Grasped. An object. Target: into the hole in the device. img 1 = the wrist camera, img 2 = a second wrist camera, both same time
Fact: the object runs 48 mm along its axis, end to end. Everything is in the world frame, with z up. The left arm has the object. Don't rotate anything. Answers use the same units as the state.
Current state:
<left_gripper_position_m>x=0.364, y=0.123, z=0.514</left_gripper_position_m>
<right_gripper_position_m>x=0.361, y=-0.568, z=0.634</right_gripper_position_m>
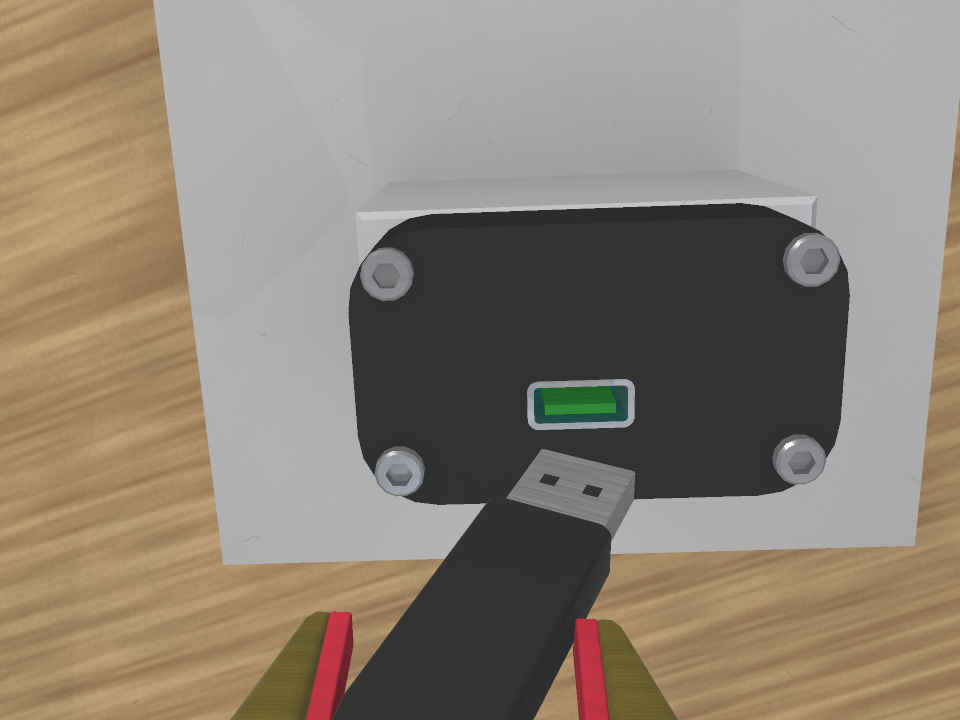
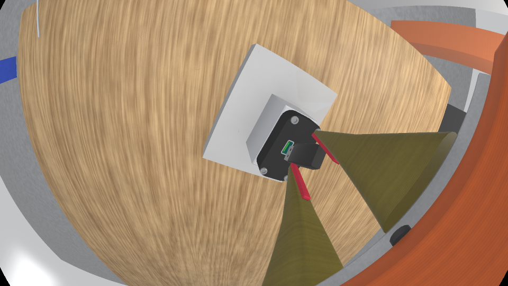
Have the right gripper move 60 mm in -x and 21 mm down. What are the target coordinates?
x=0.301, y=-0.568, z=0.613
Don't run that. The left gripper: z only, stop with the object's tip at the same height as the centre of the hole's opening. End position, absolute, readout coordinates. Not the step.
x=0.364, y=0.123, z=0.500
